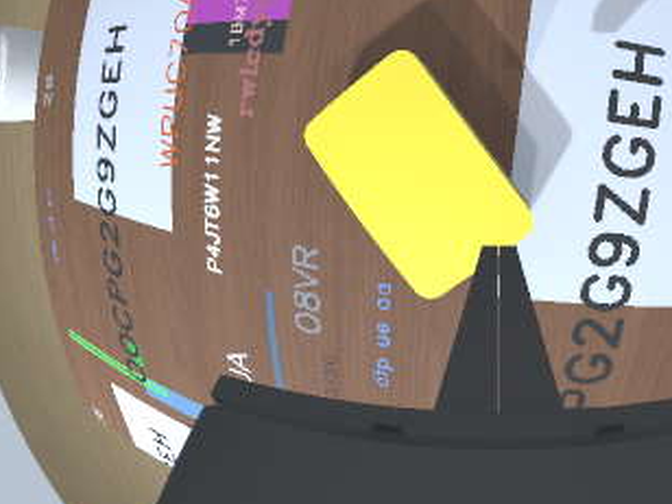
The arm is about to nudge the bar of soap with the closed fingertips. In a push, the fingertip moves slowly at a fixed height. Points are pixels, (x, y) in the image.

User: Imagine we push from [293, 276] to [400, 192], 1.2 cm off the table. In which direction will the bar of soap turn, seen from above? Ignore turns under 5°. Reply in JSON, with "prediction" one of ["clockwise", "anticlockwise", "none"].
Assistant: {"prediction": "none"}
